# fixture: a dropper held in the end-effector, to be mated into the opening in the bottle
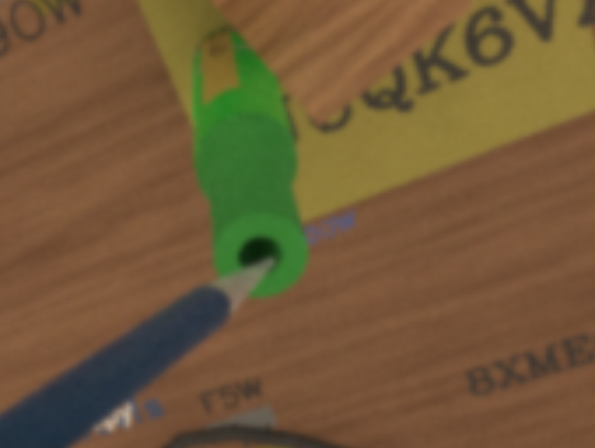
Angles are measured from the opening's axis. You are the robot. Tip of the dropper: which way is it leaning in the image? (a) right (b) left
a

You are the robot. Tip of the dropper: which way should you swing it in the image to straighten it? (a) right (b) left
b

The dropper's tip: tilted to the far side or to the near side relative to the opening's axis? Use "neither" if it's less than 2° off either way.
far side

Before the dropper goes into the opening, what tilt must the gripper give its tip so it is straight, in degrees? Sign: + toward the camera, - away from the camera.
+17°

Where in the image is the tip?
(270, 262)

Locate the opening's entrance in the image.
(260, 256)

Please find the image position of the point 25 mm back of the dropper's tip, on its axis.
(225, 294)

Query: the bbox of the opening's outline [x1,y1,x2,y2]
[238, 236, 282, 275]

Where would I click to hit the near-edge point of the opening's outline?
(257, 236)

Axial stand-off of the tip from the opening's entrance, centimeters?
0.18 cm

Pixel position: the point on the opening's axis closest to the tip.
(261, 261)

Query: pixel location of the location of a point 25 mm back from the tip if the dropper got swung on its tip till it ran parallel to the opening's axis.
(284, 342)

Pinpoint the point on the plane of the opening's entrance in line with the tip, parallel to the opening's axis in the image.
(269, 257)
